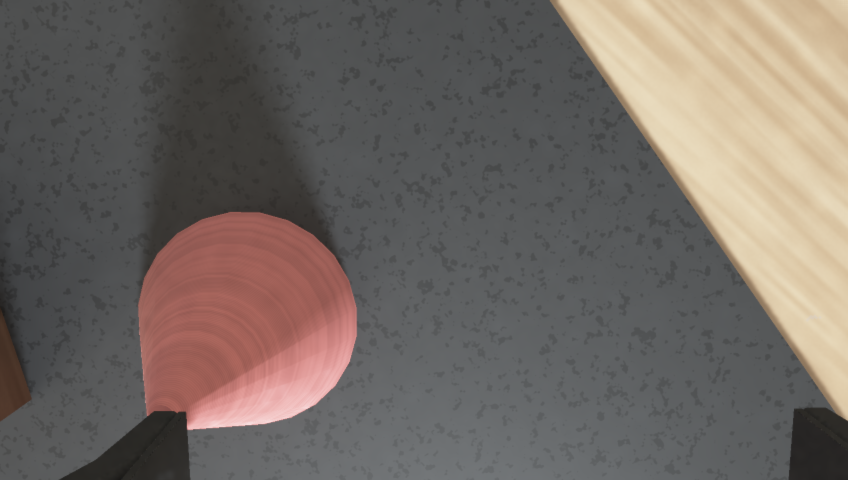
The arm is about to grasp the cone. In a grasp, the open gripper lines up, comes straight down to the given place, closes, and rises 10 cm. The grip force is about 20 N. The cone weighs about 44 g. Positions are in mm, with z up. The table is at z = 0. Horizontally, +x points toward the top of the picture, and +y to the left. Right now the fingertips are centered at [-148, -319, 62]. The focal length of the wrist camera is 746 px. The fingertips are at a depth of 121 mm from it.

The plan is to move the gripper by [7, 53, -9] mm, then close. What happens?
It's held firmly, and lifts cleanly.
